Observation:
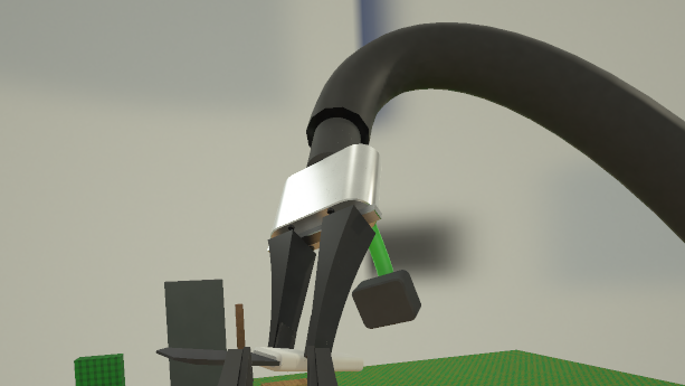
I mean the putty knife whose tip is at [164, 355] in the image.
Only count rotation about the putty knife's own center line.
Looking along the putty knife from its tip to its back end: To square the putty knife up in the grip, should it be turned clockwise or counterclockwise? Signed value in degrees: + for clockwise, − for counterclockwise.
-20
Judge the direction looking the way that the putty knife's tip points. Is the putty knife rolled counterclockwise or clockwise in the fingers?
counterclockwise
